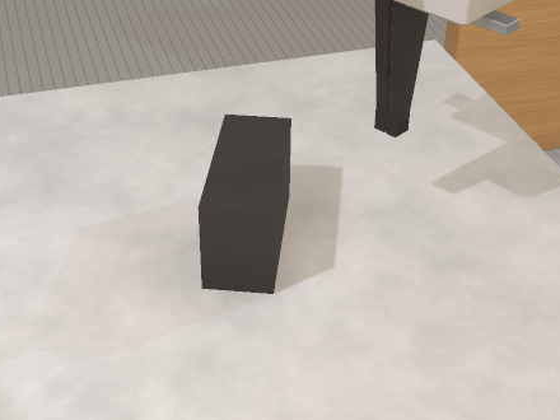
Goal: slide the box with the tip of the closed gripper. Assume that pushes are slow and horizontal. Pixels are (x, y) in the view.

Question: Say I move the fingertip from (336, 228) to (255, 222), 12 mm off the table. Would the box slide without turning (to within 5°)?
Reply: Yes

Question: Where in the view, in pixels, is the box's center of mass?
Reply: (248, 200)

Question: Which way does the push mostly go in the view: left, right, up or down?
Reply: left
